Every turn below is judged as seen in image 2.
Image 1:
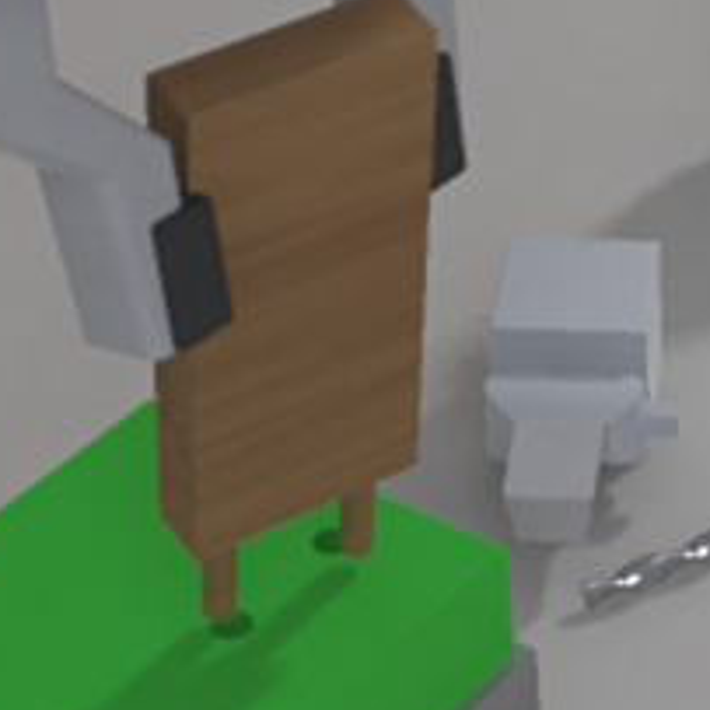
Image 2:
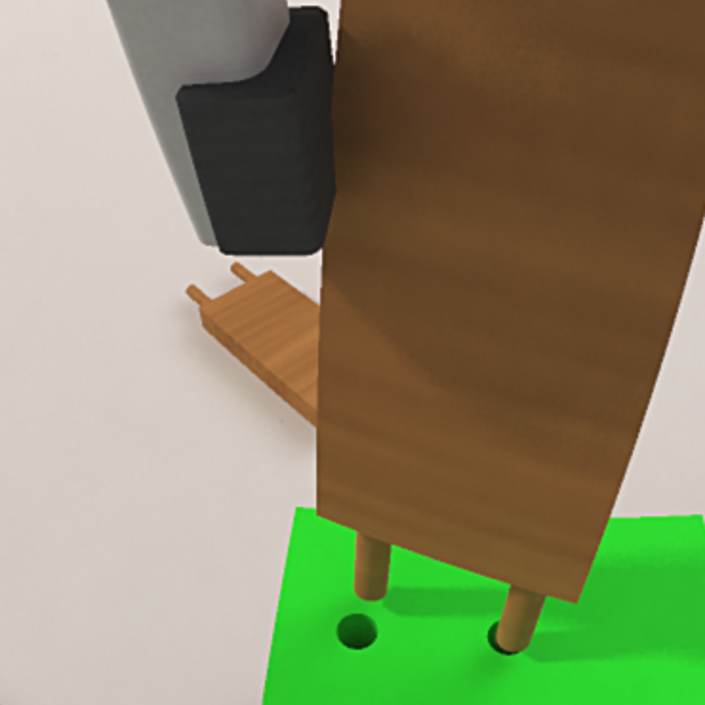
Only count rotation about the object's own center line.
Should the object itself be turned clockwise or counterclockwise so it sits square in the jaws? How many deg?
18° counterclockwise
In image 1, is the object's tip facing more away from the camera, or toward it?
Away
